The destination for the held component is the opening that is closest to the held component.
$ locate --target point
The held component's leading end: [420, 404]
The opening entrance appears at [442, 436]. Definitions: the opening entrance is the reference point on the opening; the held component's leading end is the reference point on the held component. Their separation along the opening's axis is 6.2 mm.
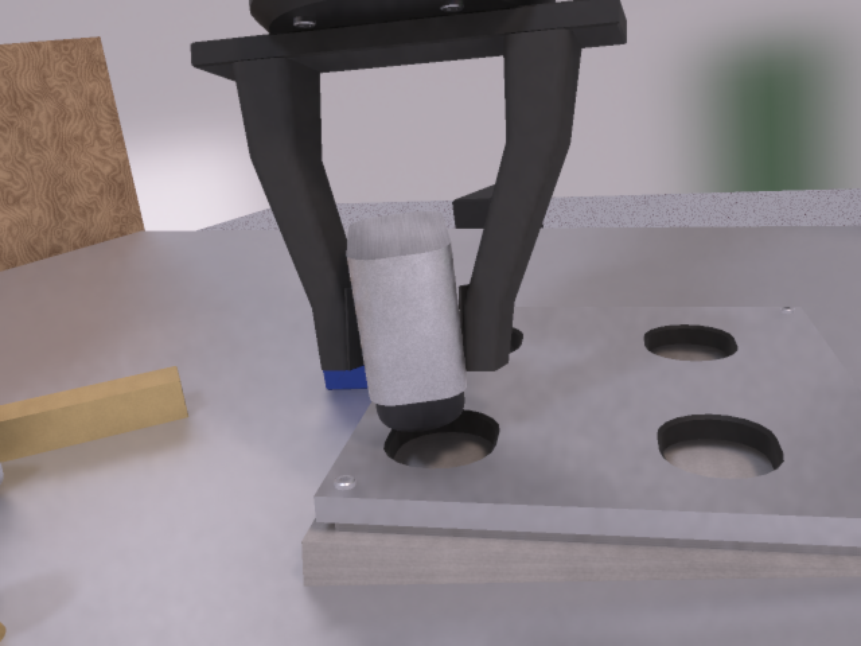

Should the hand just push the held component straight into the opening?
No. Tilt the held component's back end 3.9° to the right and 4.1° further from the camera, pivoting on its leading end. Roll it 13.5° clockwise, as seen from its back end. Shift the held component 5 mm to the right and 6 mm nearer to the camera. Then push it straight in.

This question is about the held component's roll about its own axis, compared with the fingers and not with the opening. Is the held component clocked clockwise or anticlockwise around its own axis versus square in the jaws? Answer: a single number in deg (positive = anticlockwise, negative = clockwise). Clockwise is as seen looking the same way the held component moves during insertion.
+19.0

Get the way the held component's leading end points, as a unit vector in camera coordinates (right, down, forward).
[0.12, 0.92, 0.37]

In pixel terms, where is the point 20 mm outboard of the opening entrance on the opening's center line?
[438, 358]

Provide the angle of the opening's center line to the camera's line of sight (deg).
65.3°

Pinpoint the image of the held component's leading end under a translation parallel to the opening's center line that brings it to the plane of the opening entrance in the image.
[422, 427]

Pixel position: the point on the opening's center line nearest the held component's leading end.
[441, 413]
